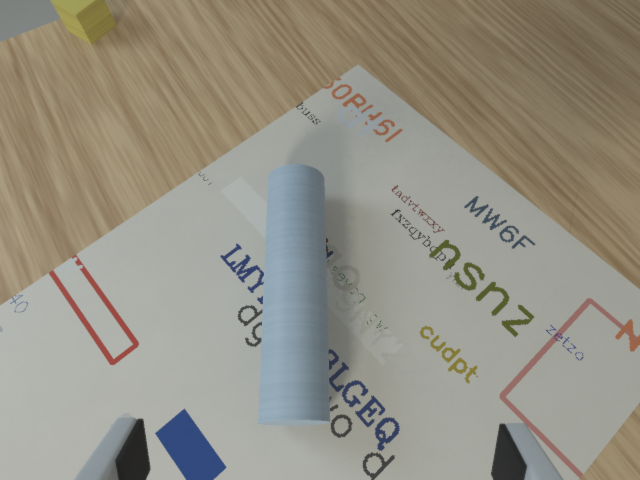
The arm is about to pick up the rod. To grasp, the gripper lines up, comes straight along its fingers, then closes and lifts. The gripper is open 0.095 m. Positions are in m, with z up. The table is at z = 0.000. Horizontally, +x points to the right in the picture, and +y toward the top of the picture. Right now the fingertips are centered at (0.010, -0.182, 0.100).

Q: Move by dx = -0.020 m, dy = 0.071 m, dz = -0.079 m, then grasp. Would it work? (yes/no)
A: yes

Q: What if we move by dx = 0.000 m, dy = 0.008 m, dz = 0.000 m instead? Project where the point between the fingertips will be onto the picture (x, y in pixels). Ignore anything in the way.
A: (320, 414)
